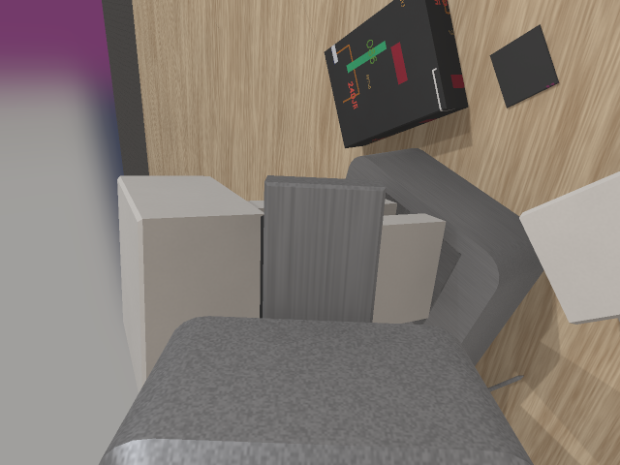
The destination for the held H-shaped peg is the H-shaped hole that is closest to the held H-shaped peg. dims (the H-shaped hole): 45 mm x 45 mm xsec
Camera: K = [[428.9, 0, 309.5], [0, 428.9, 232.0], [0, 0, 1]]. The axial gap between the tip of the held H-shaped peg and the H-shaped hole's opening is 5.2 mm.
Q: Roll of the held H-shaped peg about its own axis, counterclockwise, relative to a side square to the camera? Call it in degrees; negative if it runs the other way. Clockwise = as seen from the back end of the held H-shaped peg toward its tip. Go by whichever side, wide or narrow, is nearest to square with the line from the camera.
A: -23.5
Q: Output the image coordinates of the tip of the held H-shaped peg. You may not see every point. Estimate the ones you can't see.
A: x=403, y=254
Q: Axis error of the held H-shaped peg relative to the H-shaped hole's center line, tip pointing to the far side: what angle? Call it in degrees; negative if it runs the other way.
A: -3.0
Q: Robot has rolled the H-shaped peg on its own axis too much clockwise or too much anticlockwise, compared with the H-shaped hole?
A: anticlockwise
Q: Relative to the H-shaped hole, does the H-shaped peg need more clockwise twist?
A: Yes.
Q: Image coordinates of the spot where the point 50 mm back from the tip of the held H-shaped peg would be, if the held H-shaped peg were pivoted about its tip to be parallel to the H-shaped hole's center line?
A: x=305, y=287
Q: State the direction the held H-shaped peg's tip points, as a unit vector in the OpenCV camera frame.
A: [0.88, -0.06, 0.47]
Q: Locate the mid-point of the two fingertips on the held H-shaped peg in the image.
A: x=309, y=258
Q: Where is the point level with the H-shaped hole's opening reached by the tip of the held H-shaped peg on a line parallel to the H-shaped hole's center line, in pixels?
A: x=411, y=251
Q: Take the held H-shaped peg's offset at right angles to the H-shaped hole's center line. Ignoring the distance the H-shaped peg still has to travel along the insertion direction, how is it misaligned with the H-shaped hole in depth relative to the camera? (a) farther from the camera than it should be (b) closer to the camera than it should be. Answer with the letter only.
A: b
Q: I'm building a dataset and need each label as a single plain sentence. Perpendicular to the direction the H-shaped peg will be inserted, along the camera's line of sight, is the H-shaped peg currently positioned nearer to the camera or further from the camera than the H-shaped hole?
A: It is positioned nearer to the camera.
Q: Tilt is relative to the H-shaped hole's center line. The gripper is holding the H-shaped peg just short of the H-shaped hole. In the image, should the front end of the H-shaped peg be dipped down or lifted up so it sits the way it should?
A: up
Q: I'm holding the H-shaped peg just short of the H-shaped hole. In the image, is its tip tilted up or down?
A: Down
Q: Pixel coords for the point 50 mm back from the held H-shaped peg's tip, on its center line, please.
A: x=296, y=265
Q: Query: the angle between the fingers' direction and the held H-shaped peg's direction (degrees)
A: 62.4 degrees
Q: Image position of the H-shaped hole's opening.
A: x=400, y=261
